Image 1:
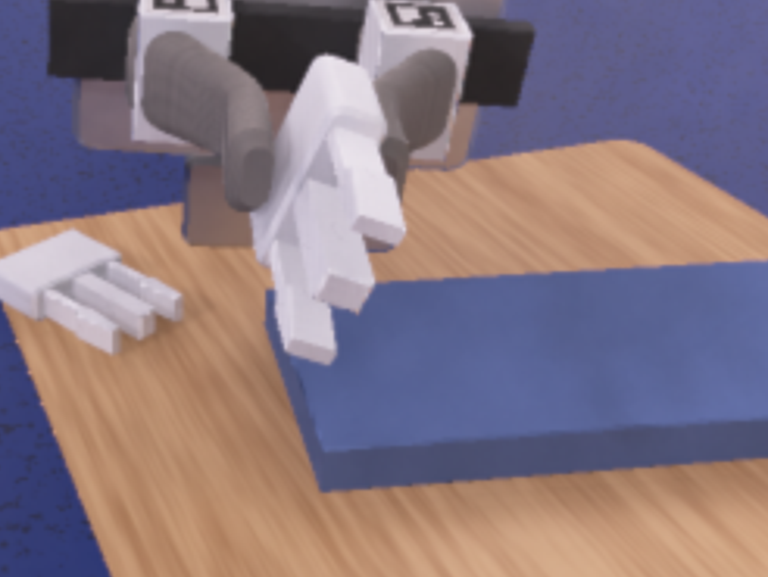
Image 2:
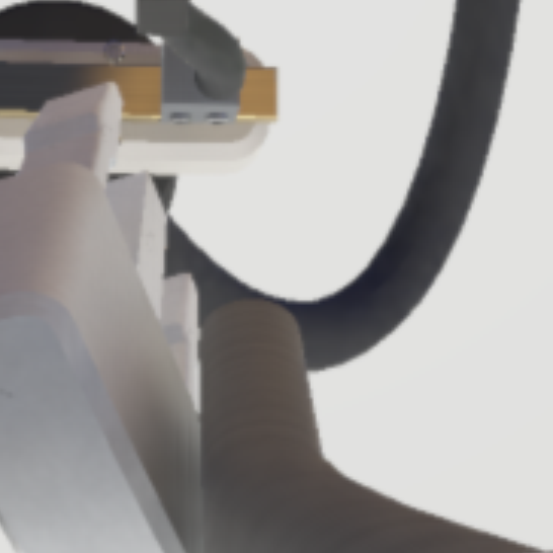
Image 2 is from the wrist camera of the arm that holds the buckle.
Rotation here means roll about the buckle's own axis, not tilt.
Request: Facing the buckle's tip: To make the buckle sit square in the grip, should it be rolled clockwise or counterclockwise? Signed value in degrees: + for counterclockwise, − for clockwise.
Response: +17

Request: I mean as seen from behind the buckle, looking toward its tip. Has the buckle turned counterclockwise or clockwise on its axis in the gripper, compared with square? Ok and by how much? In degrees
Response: counterclockwise, 17 degrees
